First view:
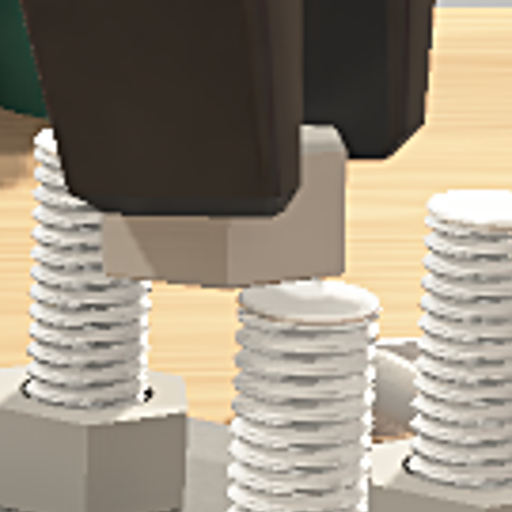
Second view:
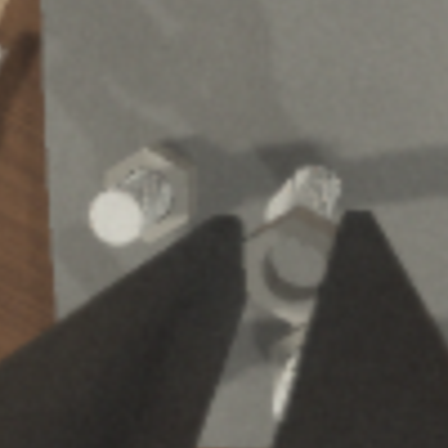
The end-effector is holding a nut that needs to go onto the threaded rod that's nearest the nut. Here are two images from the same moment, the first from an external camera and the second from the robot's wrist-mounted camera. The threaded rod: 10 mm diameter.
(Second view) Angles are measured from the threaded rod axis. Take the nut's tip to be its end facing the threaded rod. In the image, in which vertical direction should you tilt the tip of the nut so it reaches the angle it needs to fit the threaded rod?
Down

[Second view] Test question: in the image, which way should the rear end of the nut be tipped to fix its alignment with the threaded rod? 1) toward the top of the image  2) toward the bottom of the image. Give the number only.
1

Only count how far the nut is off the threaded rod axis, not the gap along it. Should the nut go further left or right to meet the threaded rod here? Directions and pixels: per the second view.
left

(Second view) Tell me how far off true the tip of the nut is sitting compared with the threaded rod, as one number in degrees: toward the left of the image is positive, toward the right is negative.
-2°

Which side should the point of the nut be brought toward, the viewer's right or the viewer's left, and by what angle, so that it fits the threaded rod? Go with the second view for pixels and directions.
The viewer's left, 2°

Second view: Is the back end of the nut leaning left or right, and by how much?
Left, 2°

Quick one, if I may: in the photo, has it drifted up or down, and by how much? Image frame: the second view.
Down, 6.0 mm
